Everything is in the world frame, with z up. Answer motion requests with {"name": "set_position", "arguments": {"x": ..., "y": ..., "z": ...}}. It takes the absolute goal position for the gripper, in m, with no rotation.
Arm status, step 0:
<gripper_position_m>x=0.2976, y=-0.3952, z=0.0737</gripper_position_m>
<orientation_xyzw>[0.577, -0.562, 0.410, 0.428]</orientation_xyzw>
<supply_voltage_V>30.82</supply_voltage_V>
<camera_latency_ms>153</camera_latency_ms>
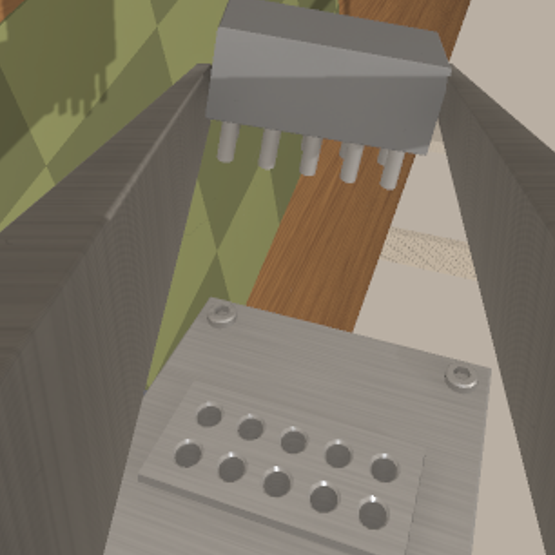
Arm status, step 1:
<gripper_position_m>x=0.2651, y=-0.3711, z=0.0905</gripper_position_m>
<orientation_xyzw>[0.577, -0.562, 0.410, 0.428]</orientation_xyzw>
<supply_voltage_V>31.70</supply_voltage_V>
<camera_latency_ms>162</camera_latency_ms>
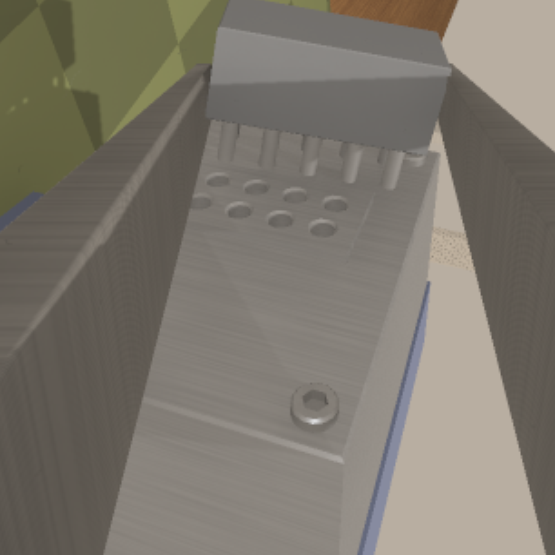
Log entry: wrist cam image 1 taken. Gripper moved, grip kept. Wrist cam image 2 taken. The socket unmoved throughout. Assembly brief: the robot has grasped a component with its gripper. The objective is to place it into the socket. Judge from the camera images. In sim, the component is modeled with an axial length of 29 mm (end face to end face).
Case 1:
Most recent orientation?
[0.577, -0.562, 0.410, 0.428]

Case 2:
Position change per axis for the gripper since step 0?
x=-0.0325, y=0.0241, z=0.0168
